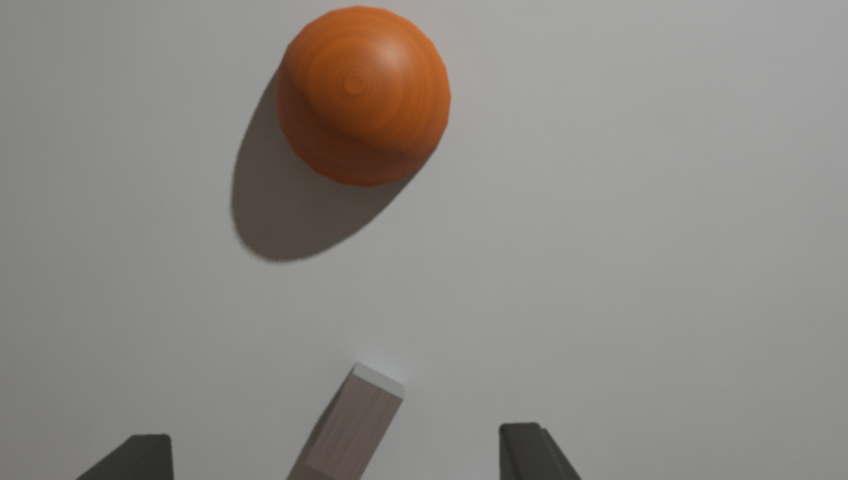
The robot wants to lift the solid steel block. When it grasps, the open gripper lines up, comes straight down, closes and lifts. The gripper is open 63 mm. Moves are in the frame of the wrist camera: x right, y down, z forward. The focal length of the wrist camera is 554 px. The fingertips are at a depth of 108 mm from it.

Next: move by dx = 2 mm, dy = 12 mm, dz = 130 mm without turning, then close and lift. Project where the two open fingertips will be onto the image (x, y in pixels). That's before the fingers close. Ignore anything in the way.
(316, 375) and (463, 370)

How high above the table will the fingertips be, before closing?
8 mm

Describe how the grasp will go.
It slips out as the fingers close.
